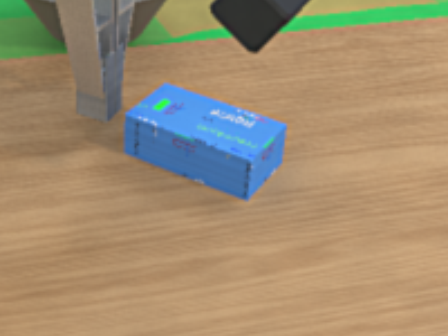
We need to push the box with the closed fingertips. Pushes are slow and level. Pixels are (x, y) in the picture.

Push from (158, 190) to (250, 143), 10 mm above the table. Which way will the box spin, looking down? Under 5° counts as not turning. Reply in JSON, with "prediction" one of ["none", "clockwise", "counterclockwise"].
{"prediction": "counterclockwise"}
